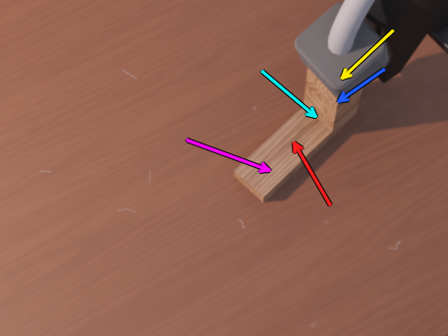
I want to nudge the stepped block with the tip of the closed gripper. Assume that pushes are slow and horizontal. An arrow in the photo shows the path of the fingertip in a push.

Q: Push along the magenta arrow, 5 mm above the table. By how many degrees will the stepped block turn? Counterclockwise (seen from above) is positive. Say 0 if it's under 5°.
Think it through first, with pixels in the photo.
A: The push goes from (187, 140) to (268, 170).
In the photo, it goes mostly right.
The center of mass is at (319, 108). Projected to the push's height, it's at (317, 121).
The push's line passes below the center of mass.
Pushing right, below the center of mass, turns it counterclockwise.
Answer: 25
